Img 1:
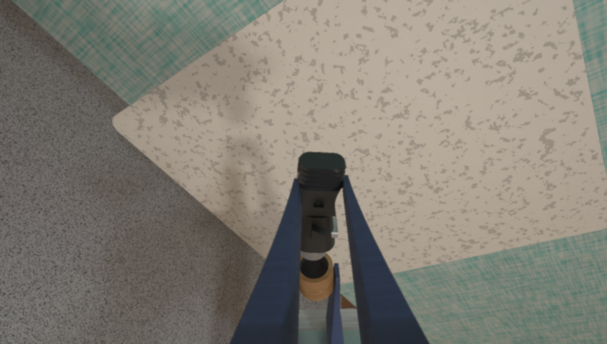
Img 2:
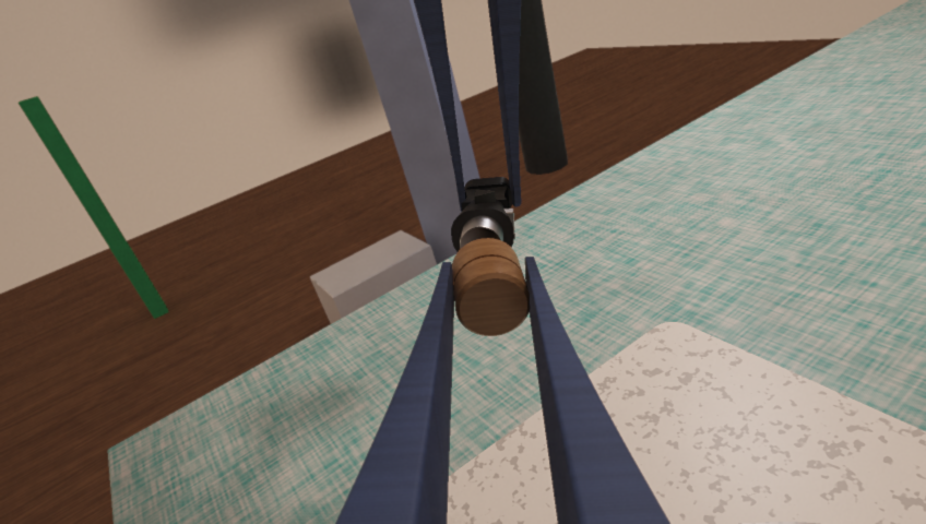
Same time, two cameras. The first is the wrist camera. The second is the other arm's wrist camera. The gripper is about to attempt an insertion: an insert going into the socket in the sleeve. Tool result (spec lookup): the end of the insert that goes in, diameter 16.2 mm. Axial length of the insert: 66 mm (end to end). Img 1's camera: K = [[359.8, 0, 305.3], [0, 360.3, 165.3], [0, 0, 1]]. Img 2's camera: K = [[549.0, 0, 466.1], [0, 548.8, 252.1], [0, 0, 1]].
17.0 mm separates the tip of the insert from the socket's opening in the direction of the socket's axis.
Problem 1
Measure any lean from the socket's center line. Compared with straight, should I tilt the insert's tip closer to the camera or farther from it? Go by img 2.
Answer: Farther from the camera.
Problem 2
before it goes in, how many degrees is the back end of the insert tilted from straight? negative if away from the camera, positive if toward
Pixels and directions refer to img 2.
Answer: -6°
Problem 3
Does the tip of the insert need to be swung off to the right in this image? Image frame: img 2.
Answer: Yes.
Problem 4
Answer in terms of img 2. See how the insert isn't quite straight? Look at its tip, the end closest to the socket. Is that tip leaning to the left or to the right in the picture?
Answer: Left
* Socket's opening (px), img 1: [314, 265]
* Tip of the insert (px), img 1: [312, 249]
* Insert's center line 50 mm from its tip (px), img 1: [319, 185]
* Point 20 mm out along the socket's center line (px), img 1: [311, 246]
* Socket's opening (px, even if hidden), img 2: [485, 268]
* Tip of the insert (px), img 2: [481, 245]
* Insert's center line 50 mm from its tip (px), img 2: [487, 201]
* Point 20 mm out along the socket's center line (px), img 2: [479, 242]
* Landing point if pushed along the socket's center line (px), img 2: [485, 268]
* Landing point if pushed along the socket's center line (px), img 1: [314, 265]
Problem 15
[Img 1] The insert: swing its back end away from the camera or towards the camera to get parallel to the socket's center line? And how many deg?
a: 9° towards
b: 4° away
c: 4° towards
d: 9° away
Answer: c
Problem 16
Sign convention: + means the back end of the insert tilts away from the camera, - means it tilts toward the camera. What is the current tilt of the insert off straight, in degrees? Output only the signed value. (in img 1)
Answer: +4
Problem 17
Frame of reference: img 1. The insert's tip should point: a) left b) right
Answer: b
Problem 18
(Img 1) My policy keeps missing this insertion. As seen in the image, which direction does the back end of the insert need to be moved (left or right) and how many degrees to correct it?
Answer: Left, 9 degrees
